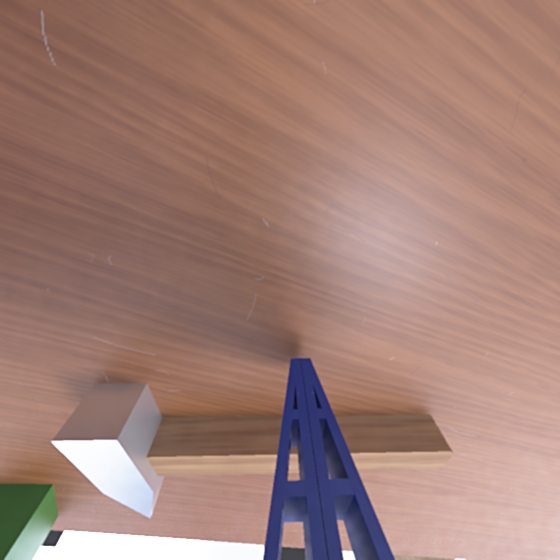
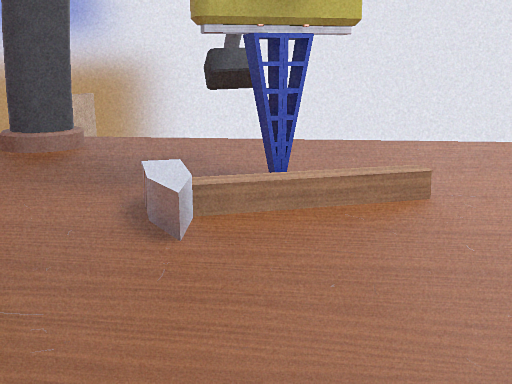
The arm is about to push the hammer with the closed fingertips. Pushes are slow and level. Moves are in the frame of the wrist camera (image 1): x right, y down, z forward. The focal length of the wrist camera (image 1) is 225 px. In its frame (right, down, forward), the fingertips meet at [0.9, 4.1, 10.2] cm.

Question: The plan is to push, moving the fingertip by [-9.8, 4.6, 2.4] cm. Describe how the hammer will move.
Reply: It slides, and turns counterclockwise by about 15° (seen from above).

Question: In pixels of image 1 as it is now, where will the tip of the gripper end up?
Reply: [121, 434]

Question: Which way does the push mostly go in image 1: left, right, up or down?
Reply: left

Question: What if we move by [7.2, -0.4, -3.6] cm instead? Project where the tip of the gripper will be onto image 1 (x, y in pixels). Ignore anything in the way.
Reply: [556, 407]

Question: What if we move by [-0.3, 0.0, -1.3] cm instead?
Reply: [296, 383]

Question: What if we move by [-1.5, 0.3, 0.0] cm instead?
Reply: [266, 376]
